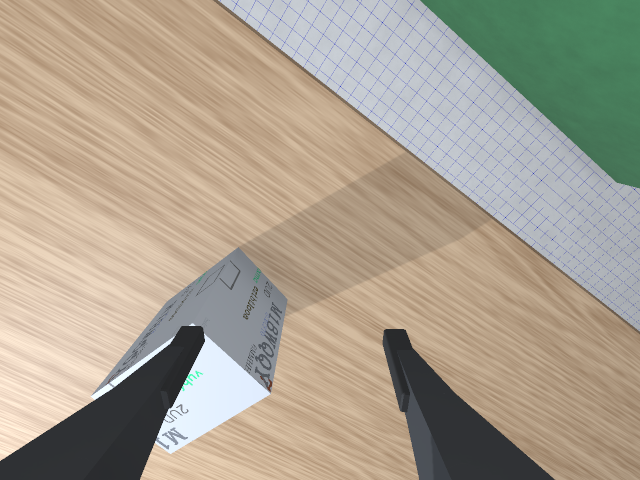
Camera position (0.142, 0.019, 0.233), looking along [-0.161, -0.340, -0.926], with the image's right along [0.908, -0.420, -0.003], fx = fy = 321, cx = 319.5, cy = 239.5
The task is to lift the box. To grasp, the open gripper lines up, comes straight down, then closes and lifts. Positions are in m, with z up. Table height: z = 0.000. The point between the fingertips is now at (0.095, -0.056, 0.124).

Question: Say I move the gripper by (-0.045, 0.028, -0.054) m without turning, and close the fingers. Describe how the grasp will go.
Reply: The fingers miss it, and close on air.

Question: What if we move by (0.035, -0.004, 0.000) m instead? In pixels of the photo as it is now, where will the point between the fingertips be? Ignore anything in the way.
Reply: (373, 312)

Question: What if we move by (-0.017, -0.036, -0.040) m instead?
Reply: (300, 346)
